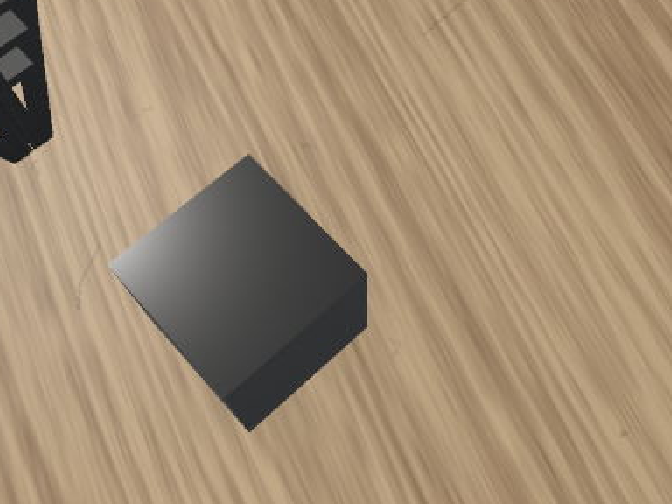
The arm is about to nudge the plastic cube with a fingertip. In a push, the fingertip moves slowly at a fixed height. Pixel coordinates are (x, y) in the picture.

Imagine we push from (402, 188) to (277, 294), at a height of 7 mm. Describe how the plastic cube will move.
It slides along with almost no turn.
